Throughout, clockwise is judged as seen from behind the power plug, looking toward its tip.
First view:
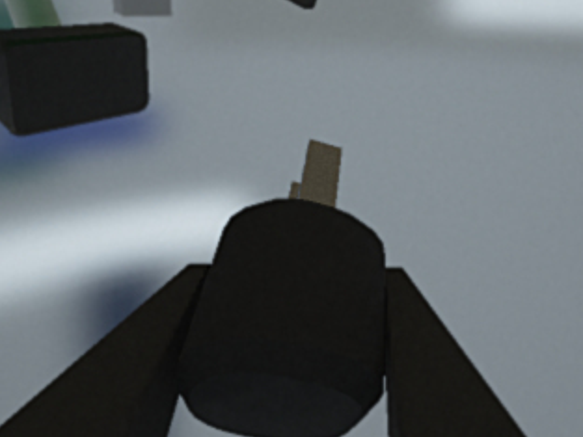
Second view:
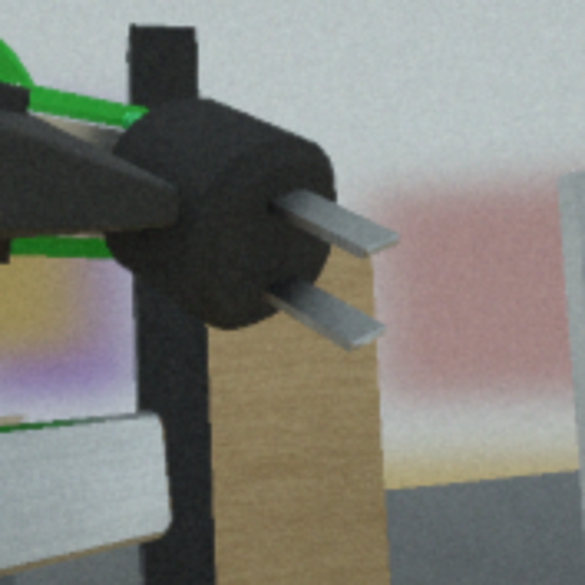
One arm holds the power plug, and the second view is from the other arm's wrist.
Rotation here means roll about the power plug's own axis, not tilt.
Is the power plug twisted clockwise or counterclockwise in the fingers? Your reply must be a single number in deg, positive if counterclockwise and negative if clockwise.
-19

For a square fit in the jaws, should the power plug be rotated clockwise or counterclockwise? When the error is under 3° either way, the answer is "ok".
Counterclockwise
